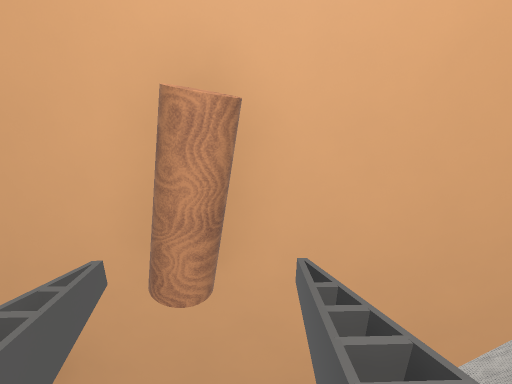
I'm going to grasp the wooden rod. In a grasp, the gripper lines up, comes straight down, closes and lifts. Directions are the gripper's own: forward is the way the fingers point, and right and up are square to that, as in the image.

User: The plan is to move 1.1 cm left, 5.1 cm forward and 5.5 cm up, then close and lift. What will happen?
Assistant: It's held firmly, and lifts cleanly.

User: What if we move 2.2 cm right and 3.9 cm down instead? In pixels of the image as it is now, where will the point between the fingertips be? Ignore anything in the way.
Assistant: (257, 344)
